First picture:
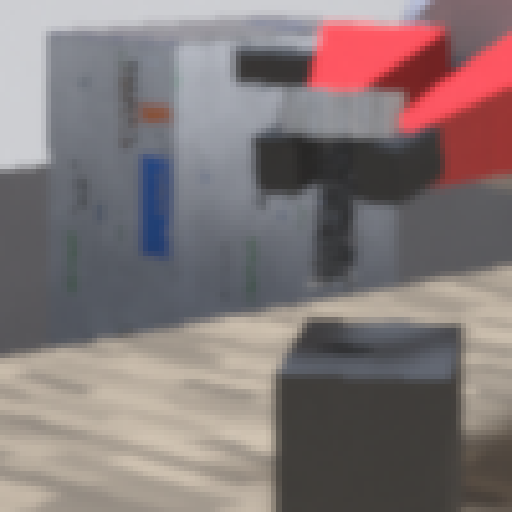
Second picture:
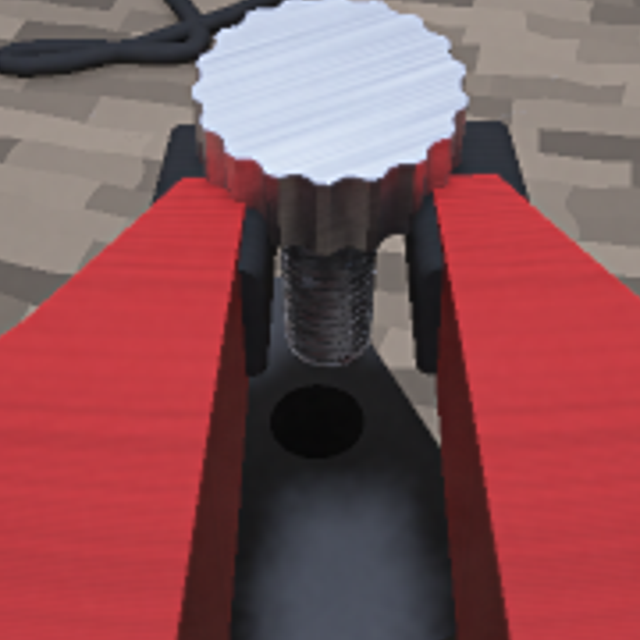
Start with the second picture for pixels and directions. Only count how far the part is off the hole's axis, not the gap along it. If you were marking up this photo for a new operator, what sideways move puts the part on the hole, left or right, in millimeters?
Left, 1.5 mm
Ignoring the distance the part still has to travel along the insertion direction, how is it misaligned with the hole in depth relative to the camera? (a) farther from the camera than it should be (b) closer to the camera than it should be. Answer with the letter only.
a
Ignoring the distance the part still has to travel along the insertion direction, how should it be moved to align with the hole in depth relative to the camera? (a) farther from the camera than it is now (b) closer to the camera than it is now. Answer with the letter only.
b
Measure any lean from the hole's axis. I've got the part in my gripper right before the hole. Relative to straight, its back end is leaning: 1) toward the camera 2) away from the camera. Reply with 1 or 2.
1
